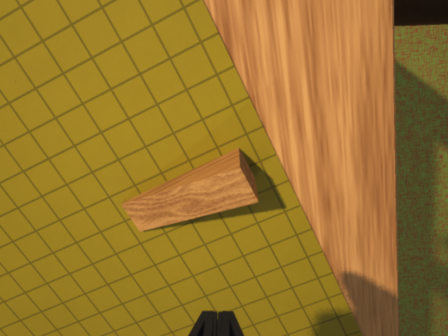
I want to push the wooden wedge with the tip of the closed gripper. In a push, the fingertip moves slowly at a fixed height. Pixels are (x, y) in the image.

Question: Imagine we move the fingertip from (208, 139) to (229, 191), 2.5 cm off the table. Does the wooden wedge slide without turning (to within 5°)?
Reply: No.
